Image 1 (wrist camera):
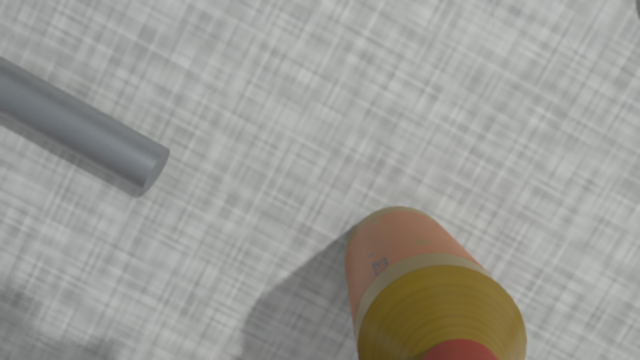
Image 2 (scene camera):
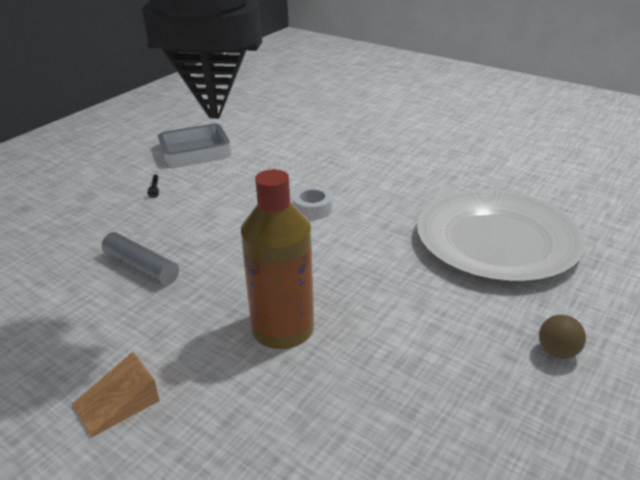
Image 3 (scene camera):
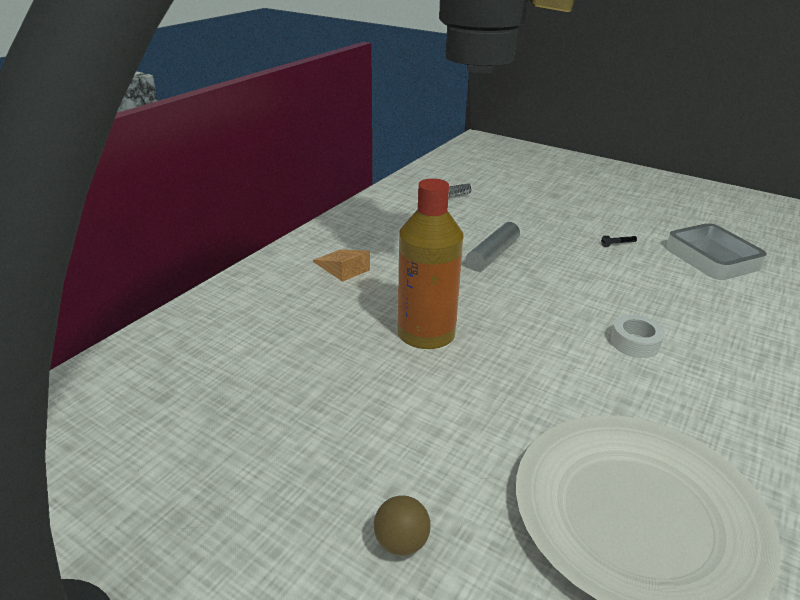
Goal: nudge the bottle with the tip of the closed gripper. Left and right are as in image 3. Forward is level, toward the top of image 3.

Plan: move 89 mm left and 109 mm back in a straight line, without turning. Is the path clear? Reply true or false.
true
